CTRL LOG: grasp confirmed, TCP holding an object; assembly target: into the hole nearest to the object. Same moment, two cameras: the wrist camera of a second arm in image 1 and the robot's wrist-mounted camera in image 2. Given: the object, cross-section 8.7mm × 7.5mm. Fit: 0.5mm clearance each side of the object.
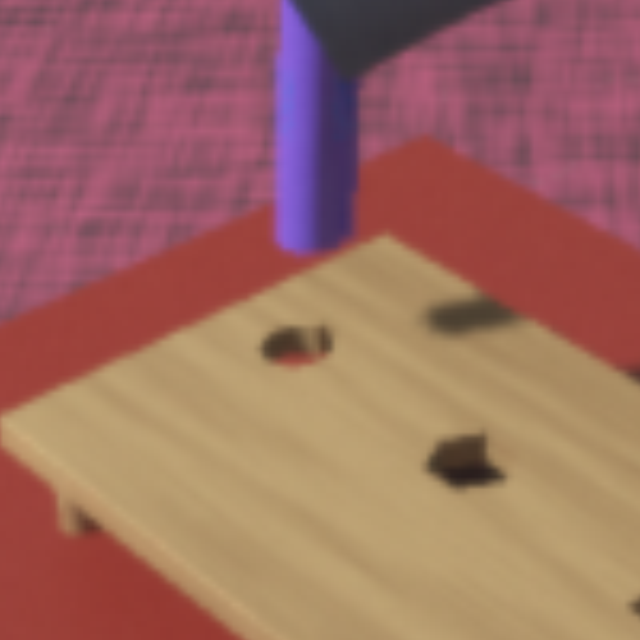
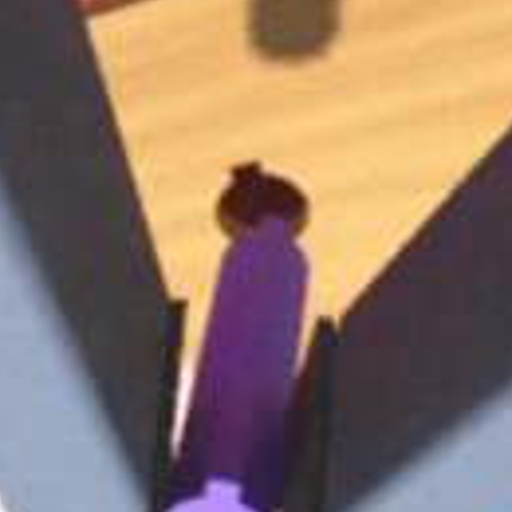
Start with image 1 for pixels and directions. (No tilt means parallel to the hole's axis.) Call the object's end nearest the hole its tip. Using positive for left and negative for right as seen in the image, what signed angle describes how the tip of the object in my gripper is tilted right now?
5.9°

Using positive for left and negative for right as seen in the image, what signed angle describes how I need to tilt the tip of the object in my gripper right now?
-5.9°

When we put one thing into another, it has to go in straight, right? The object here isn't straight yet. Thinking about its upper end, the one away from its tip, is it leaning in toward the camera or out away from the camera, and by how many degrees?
Out away from the camera, 6.2 degrees.

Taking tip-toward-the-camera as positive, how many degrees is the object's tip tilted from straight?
6.2 degrees

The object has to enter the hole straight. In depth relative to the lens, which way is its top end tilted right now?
Away from the lens

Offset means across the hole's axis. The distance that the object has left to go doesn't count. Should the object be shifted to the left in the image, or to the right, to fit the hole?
It should be shifted to the left.

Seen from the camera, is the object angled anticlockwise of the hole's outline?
No
